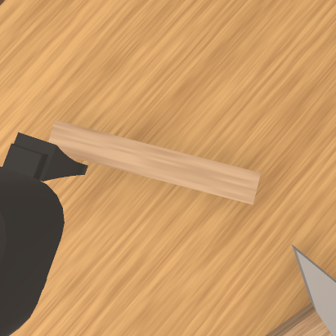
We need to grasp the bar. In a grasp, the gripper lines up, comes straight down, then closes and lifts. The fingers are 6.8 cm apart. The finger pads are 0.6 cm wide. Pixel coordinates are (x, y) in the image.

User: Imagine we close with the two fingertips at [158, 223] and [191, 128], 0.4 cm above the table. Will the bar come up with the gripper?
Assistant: Yes.
